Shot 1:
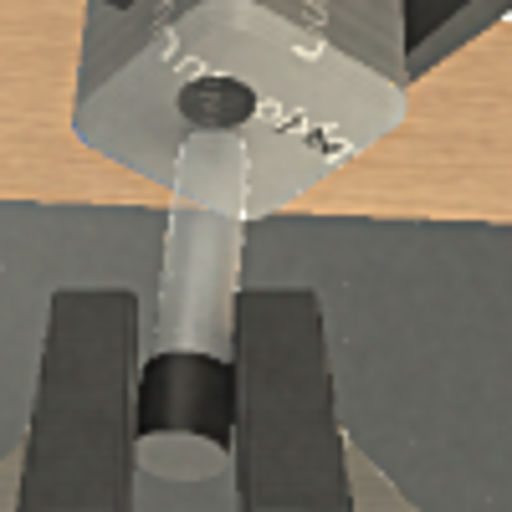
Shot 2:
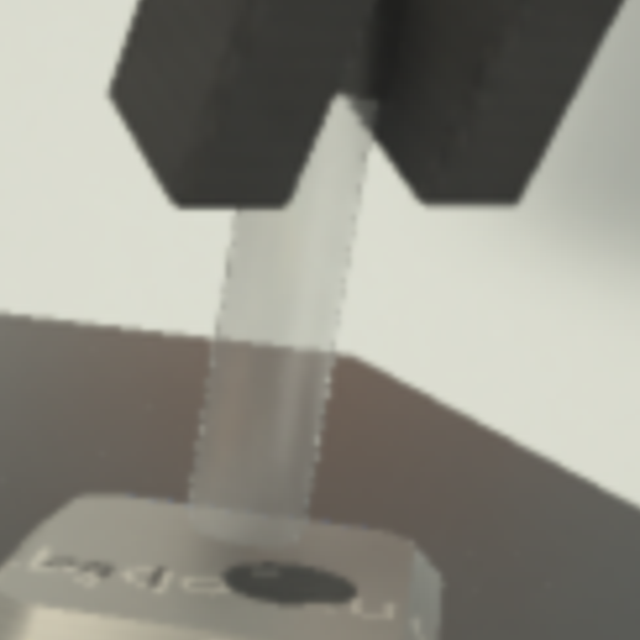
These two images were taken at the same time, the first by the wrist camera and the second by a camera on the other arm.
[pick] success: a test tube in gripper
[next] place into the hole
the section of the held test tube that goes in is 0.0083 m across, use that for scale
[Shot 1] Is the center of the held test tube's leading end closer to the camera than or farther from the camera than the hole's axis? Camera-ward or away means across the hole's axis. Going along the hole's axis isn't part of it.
Farther
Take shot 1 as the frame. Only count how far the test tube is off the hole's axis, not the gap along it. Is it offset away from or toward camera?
Away
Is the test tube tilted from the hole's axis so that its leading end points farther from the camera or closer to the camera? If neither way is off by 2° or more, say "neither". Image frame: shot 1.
neither
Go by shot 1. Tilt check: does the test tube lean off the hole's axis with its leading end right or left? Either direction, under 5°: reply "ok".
ok
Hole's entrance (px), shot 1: (216, 102)
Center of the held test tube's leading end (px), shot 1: (215, 150)
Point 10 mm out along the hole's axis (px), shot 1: (213, 172)
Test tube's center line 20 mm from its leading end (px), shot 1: (198, 292)
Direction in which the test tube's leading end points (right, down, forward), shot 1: [0.10, -0.76, 0.64]
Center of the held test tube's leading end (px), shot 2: (243, 530)
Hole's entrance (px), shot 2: (289, 584)
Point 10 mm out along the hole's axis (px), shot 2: (305, 438)
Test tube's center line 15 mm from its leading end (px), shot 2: (278, 320)
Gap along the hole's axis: 2 mm
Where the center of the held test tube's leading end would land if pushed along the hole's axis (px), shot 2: (241, 554)
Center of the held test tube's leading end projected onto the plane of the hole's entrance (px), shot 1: (215, 139)
